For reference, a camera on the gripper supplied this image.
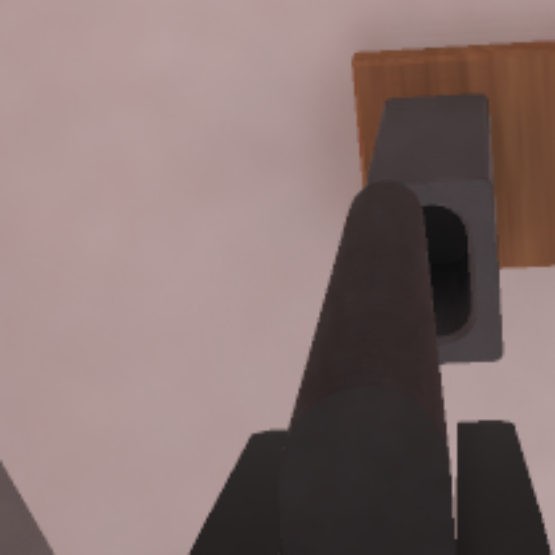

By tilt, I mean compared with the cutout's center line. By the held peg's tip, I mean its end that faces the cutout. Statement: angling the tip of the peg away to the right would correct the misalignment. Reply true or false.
true
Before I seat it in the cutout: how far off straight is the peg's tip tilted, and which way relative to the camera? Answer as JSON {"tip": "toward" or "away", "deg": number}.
{"tip": "away", "deg": 17}
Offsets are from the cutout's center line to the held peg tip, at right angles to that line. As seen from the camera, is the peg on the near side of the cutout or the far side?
near
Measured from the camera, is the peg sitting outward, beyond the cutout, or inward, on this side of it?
Inward
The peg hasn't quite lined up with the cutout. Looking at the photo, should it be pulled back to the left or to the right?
It should be pulled back to the right.
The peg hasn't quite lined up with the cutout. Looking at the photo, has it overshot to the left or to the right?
It has overshot to the left.
